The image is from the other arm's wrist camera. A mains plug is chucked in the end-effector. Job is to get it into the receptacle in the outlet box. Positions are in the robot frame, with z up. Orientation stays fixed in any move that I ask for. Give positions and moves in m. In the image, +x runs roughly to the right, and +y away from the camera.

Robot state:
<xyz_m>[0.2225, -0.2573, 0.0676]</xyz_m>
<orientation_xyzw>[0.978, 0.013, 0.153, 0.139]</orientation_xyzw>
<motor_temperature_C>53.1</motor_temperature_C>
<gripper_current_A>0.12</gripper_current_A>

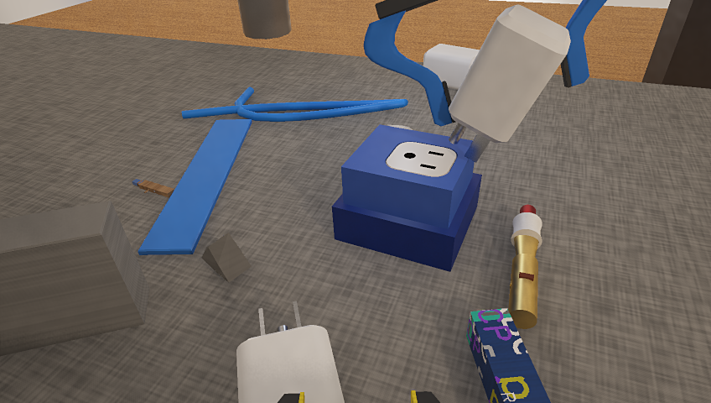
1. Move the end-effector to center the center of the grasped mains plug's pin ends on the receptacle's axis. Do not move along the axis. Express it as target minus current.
[-0.0196, -0.0038, 0.0000]
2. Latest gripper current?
0.12 A
